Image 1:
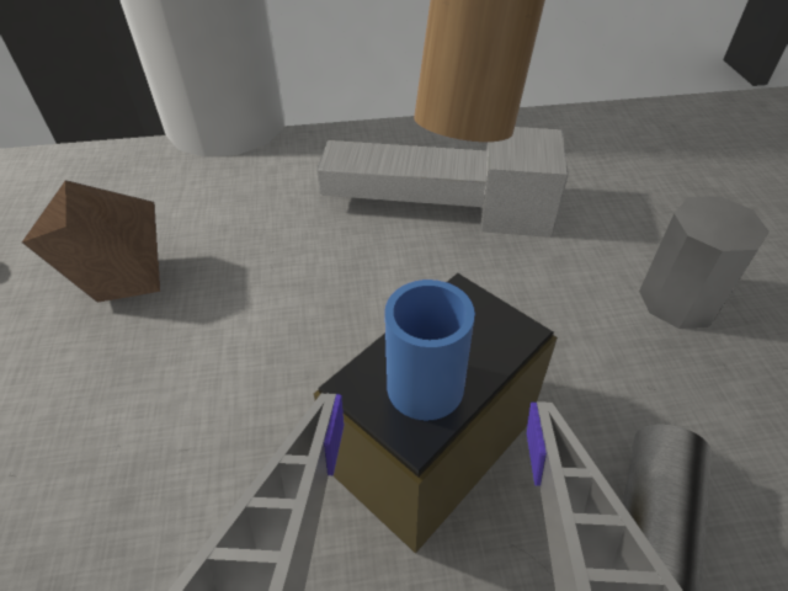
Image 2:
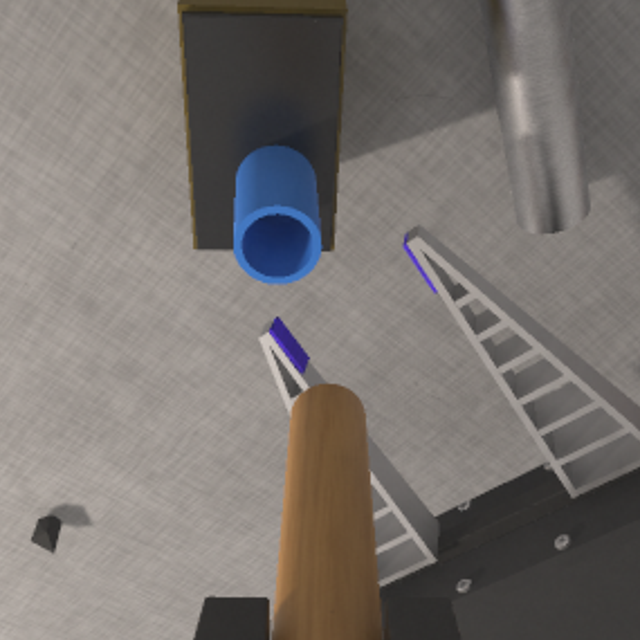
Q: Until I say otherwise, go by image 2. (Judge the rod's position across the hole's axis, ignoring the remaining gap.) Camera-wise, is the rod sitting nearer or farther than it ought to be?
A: farther
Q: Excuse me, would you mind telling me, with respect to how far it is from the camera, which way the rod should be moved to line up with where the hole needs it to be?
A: Nearer the camera
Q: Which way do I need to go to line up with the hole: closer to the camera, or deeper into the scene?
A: Closer to the camera.
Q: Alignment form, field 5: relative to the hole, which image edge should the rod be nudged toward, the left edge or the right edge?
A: Left edge
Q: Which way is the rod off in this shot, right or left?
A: It's off to the right.
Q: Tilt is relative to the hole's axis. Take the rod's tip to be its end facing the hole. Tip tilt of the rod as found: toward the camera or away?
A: As found, the tip is tilted 15° away from the camera.
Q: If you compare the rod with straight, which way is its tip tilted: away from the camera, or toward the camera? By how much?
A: Away from the camera, 15 degrees
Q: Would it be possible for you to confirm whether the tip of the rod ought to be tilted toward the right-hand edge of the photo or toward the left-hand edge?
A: It ought to be tilted toward the left-hand edge.
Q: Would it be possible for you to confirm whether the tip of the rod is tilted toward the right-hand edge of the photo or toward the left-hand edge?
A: It is tilted toward the right-hand edge.
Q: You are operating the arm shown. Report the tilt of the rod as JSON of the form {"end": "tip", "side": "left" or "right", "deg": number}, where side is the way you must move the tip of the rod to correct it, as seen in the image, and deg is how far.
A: {"end": "tip", "side": "left", "deg": 3}
